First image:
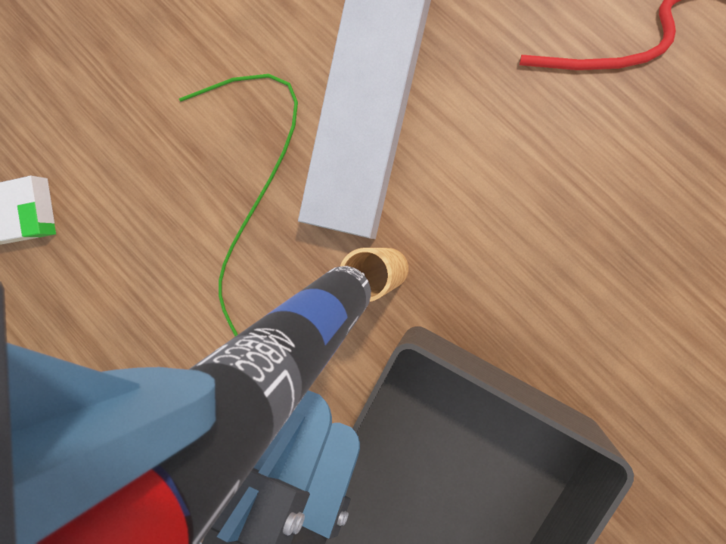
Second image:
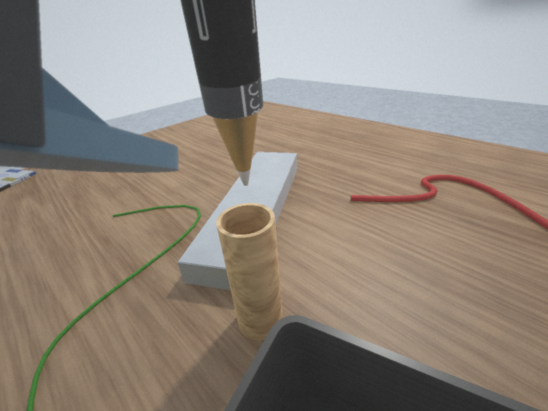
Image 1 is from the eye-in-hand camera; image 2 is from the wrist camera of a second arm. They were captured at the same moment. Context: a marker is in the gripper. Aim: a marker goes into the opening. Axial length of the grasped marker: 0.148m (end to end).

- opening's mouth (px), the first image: (365, 274)
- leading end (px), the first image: (362, 275)
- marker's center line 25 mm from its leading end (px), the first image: (347, 289)
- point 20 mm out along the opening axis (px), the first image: (354, 278)
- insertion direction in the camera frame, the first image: [0.21, -0.05, 0.98]
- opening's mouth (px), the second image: (245, 218)
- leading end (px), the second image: (245, 184)
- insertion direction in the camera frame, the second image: [0.07, 0.83, 0.55]
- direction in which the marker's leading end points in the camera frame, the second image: [0.06, 0.75, 0.66]
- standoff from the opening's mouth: 14.7 mm
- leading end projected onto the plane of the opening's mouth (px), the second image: (250, 217)
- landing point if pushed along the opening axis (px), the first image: (369, 273)
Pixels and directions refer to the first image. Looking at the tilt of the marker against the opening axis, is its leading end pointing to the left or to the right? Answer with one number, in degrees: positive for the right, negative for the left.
-1
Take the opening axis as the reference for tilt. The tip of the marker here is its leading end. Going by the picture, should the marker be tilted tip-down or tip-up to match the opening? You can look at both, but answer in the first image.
tip-down
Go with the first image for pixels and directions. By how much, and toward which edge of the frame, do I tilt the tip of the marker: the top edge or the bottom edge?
8° toward the bottom edge
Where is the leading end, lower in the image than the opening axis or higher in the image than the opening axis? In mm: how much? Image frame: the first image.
0.8 mm higher
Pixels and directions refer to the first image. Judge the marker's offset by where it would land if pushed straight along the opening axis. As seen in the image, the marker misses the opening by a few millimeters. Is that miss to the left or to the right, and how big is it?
To the right, 1.8 mm
